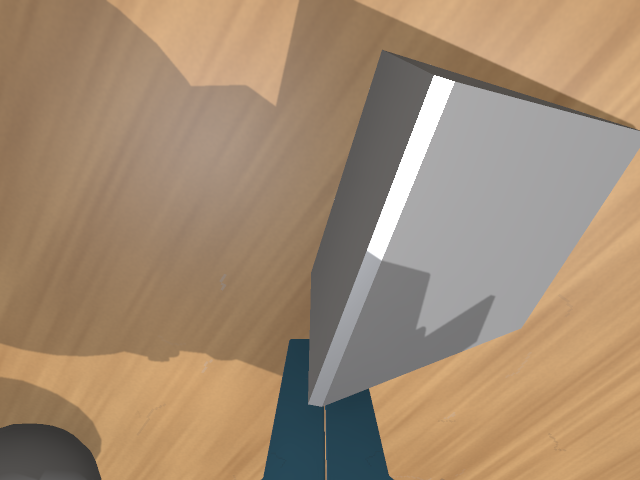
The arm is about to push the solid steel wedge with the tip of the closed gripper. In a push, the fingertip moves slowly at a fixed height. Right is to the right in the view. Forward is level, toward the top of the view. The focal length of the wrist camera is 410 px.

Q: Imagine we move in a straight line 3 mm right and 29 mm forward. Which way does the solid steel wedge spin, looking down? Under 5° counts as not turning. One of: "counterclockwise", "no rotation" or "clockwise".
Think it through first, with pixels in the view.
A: The push goes from [324, 381] to [340, 265].
In the view, it goes mostly up.
The center of mass is at [444, 225].
The push's line passes left of the center of mass.
Pushing up, left of the center of mass, turns it clockwise.
Answer: clockwise

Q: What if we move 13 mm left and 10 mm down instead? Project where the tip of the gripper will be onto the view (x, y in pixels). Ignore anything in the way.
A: [268, 347]

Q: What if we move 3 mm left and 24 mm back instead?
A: [309, 453]

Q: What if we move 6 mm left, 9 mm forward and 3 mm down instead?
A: [293, 338]

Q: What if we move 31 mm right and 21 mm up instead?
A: [509, 478]
